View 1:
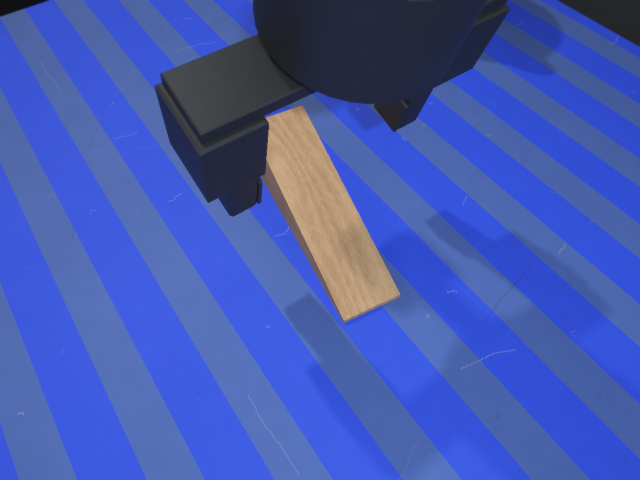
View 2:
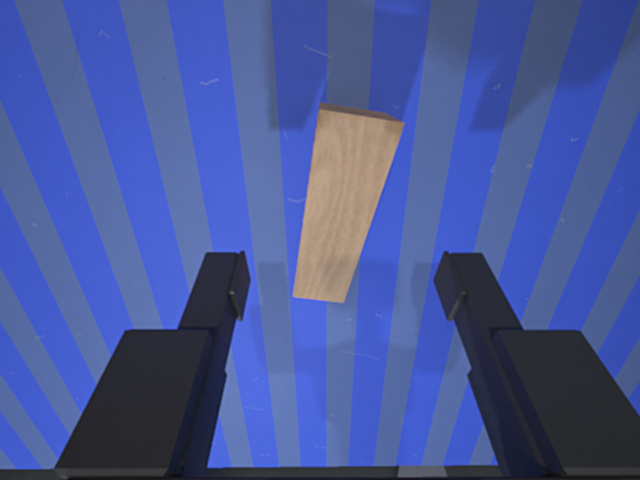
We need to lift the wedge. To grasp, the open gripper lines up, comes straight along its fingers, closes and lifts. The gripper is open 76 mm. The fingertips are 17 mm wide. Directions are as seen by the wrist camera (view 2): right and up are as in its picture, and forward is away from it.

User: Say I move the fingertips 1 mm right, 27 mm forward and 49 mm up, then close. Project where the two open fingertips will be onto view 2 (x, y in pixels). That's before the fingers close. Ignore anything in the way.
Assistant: [263, 159] and [420, 160]

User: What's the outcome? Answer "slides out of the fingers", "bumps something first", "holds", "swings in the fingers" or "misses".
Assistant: holds
